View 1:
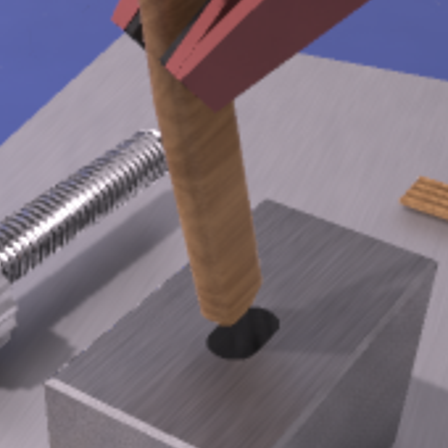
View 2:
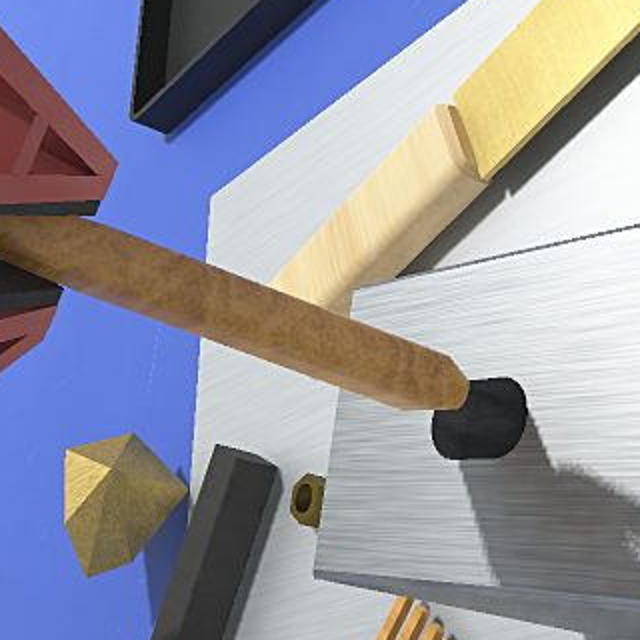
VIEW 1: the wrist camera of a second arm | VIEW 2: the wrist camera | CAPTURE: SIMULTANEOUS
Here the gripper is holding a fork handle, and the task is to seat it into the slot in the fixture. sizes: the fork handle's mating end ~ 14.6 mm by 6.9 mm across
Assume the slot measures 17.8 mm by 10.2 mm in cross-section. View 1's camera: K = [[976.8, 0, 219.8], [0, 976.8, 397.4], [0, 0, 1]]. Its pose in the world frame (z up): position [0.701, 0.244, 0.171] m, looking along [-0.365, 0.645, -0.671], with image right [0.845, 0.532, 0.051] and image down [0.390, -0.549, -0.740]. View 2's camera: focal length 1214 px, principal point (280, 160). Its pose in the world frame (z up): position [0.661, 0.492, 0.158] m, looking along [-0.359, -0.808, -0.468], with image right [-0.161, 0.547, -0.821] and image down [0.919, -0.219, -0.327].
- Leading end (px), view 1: (234, 310)
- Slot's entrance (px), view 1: (243, 332)
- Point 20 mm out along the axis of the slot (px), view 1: (251, 244)
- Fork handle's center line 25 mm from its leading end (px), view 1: (214, 205)
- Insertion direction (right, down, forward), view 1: [-0.05, 0.74, 0.67]
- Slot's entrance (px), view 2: (477, 418)
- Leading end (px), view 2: (451, 393)
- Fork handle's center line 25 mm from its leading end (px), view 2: (273, 326)
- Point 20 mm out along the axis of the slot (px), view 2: (351, 380)
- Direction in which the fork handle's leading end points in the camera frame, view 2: [0.89, 0.37, 0.25]
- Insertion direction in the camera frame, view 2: [0.82, 0.33, 0.47]
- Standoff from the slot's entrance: 4.5 mm
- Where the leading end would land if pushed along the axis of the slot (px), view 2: (477, 401)
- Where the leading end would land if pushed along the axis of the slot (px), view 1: (233, 328)
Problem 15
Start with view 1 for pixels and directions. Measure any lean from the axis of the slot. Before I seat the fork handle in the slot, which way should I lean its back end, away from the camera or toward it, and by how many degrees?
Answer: Away from the camera, by 8 degrees.
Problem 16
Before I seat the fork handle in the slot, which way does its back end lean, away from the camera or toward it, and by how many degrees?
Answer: Toward the camera, by 8 degrees.
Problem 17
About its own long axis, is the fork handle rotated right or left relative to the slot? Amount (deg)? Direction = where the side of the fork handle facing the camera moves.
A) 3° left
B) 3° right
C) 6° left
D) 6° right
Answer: C
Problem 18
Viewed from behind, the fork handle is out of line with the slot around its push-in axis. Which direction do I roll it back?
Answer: Counterclockwise
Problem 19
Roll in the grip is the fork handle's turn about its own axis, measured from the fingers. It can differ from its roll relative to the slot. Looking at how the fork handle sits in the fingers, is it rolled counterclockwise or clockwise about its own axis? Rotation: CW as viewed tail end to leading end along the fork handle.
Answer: Counterclockwise
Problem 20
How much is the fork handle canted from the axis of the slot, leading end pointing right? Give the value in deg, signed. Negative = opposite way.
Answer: 11
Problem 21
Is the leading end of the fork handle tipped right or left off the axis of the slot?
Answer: Right
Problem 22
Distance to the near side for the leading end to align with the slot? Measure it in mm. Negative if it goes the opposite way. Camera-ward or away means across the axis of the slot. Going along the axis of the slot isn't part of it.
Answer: 0.8
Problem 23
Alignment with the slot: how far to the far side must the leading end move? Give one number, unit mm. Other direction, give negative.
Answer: -0.8
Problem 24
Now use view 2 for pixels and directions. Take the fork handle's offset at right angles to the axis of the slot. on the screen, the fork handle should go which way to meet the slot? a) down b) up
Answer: a
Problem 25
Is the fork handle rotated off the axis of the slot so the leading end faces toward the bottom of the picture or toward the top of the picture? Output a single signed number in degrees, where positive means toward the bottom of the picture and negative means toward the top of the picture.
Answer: 3
